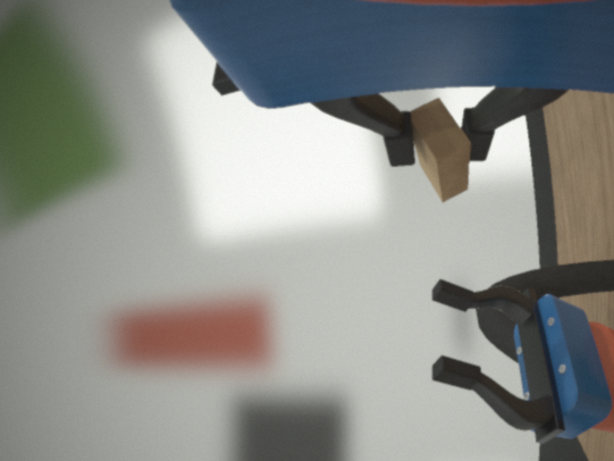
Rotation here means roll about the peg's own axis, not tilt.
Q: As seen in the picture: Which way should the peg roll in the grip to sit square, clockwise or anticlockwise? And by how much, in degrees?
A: 24° clockwise
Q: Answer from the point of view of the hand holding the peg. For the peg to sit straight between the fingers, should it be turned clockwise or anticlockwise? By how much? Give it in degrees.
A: 24° clockwise
